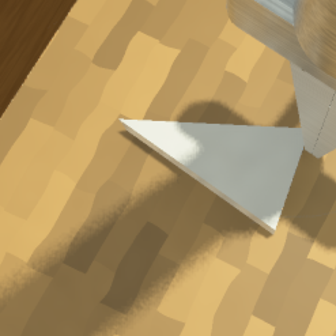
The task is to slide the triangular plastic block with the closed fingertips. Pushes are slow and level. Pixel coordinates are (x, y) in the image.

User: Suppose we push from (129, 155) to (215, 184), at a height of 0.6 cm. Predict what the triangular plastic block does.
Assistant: It slides along with almost no turn.
